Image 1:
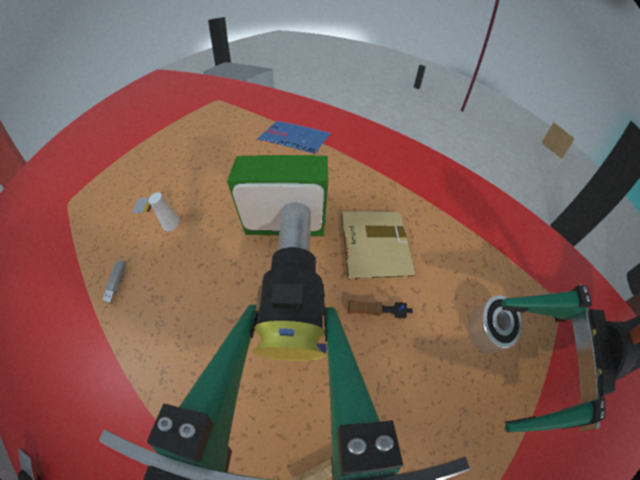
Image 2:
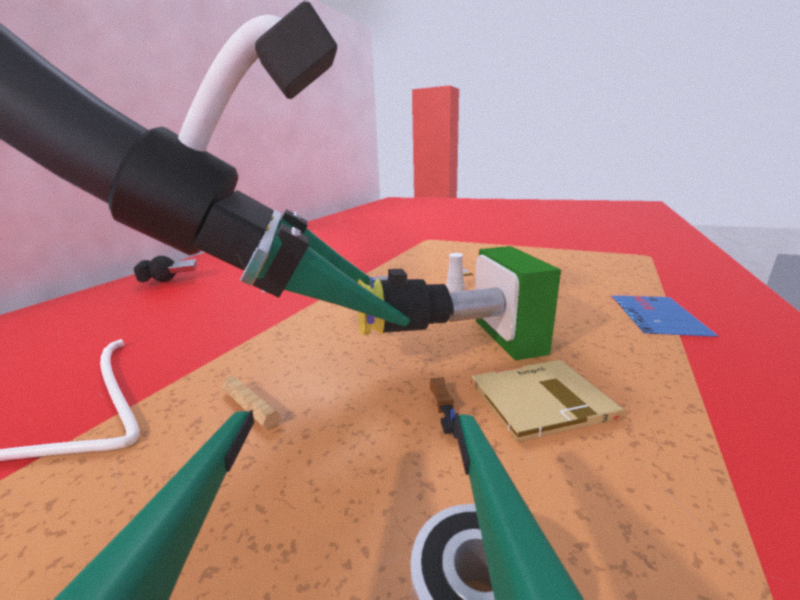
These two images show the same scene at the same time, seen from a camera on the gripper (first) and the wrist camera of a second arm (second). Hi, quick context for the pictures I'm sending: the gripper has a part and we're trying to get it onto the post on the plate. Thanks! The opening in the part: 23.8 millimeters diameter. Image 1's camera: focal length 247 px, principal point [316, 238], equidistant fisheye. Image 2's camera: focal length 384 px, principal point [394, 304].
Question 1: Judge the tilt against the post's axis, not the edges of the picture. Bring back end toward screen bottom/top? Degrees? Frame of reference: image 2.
Toward screen bottom, 4°
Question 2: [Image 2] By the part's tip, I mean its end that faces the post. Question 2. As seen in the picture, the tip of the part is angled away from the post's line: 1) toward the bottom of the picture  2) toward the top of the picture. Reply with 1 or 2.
1
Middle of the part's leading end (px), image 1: [294, 259]
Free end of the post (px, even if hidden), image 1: [293, 260]
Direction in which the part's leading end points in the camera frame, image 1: [0.01, -0.79, 0.61]
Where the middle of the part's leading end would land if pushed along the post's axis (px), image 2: [446, 303]
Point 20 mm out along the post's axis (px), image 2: [420, 311]
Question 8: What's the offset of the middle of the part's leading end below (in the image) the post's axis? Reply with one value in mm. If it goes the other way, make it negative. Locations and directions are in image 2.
-3.5
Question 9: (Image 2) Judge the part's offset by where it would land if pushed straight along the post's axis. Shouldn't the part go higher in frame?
No
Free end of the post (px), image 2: [446, 307]
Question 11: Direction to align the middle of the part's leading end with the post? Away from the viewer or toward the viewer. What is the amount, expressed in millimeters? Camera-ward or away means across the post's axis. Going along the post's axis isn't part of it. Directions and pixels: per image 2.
2.5 mm away
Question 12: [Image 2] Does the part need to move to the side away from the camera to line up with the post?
Yes
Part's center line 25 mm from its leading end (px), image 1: [291, 294]
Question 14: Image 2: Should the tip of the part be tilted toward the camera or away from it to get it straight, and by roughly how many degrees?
Toward the camera, 2°
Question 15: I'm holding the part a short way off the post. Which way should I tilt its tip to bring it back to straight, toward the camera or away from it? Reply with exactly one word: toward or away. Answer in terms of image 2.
toward
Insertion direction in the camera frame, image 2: [0.98, -0.12, 0.18]
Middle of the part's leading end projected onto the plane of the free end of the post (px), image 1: [294, 256]
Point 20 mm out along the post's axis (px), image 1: [291, 287]
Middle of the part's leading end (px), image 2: [444, 303]
